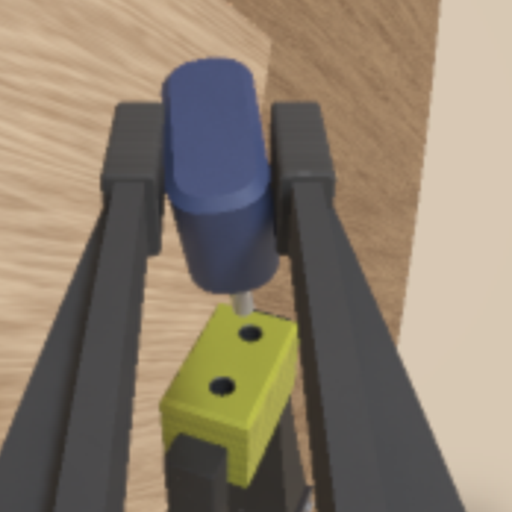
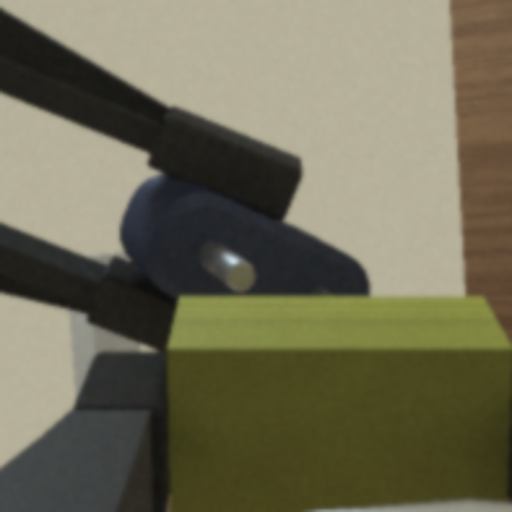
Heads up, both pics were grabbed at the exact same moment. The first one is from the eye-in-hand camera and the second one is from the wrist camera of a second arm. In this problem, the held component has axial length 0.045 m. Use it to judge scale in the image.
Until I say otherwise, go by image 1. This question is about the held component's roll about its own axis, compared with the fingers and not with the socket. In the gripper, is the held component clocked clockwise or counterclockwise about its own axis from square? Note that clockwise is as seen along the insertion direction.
counterclockwise
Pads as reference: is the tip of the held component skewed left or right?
right
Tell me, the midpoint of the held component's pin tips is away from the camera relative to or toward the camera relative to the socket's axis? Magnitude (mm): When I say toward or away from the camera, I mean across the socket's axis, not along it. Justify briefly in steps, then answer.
Image 1: tip at [239, 271], socket at [236, 358]
Image 2: tip at [299, 301], socket at [331, 374]
Let g be the gap along the axis, d the offset away from image 1's camera, and s the offset to the right in image 1
s ≈ 0.2 mm
In image 1 it looks 18.7 mm out along the axis: 0.68 g + 0.73 d = 18.7
In image 2 it looks -3.2 mm across the axis (right is positive): 0.88 d + 0.48 s = -3.2
Solving: g = 31.5 mm, d = -3.7 mm
So: toward, 3.7 mm
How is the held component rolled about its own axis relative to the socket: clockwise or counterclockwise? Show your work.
Across its tip, its midline runs from [229, 272] to [249, 270]
Matched to the socket, that would run from [230, 269] to [248, 273]
So it's rolled about 26° counterclockwise
So: counterclockwise
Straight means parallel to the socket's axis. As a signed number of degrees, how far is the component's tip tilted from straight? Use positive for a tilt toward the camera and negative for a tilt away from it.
-15°
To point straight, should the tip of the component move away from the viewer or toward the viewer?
toward
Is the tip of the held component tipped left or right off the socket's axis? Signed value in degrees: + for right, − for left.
7
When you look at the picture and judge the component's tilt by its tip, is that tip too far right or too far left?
The tip is too far right.
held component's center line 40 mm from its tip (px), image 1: [214, 142]
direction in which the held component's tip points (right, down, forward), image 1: [0.12, 0.67, 0.73]
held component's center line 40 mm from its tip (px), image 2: [229, 253]
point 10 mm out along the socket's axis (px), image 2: [328, 352]
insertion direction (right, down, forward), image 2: [0.00, 0.27, -0.96]
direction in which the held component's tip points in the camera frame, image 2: [0.27, 0.23, -0.93]
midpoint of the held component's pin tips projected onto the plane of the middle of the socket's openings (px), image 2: [304, 362]
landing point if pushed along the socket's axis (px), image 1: [237, 370]
